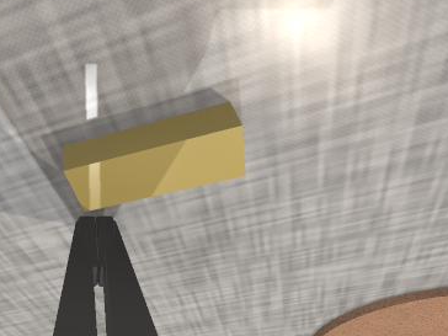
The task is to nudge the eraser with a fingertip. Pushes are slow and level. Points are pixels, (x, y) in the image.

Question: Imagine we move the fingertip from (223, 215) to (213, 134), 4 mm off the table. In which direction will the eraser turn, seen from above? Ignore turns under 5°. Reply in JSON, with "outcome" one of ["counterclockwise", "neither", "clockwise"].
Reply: {"outcome": "counterclockwise"}
